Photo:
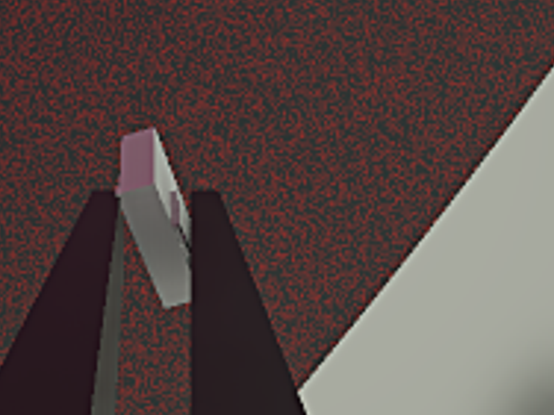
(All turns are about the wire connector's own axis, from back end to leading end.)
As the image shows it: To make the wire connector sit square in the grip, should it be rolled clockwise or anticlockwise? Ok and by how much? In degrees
clockwise, 18°
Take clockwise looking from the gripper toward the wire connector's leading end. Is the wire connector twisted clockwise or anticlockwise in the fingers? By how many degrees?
anticlockwise, 18°
